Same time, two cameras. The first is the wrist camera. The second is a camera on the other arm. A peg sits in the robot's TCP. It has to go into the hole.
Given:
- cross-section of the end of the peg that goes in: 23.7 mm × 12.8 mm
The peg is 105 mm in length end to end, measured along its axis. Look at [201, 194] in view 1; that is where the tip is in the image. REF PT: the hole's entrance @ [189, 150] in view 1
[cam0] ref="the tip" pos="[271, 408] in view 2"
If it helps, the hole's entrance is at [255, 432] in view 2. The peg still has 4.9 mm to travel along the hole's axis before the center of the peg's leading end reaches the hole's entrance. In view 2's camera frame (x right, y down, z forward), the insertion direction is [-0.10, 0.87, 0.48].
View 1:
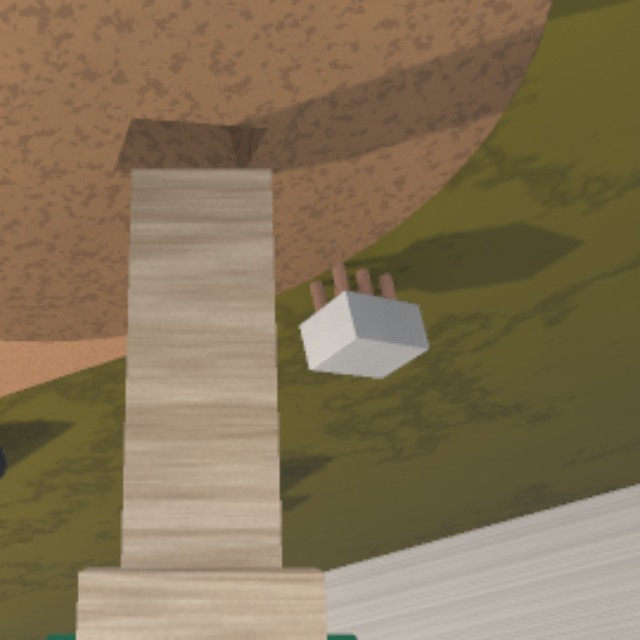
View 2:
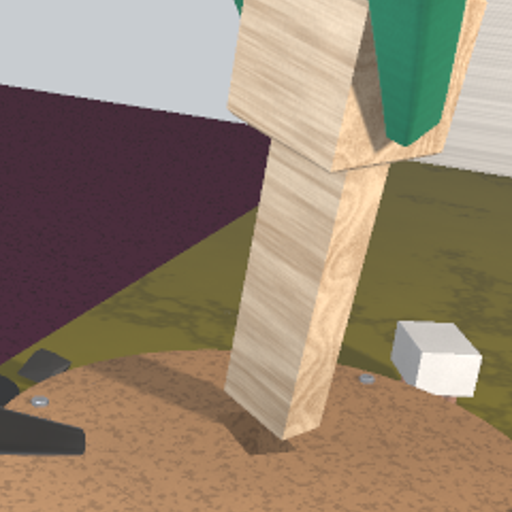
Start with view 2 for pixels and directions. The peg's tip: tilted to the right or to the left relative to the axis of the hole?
Left
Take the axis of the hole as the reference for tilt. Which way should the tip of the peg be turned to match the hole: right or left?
Right
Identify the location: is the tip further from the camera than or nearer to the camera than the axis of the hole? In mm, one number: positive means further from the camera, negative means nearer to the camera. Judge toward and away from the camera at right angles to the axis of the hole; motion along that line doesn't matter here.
5
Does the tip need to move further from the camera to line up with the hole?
No
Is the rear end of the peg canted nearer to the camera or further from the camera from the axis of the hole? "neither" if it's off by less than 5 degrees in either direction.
Nearer
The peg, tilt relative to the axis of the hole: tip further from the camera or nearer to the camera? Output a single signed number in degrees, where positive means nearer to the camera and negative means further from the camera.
-10
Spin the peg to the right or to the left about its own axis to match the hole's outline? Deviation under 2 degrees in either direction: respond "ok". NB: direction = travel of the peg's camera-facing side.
Left
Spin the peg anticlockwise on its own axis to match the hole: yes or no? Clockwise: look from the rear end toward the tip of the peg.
No
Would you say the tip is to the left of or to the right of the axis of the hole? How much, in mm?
3 mm right
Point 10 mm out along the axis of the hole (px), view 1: [200, 201]
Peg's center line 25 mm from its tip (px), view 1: [201, 319]
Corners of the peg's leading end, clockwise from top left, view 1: [131, 169], [271, 169], [266, 218], [137, 218]
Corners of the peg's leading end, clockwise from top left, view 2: [223, 390], [260, 378], [319, 426], [281, 440]
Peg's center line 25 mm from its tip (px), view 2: [289, 326]
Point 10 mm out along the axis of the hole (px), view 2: [259, 396]
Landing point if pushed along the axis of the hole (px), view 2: [268, 425]
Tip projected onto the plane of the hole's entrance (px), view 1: [196, 170]
